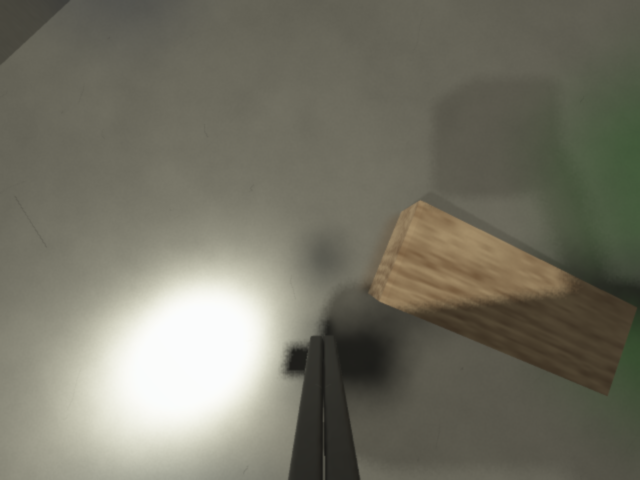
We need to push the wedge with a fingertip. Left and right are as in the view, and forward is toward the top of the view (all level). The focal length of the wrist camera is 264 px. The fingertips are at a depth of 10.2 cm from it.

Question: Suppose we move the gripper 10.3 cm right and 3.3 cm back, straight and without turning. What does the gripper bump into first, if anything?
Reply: Nothing

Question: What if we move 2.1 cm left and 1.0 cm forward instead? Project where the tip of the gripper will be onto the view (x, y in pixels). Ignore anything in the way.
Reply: (269, 319)
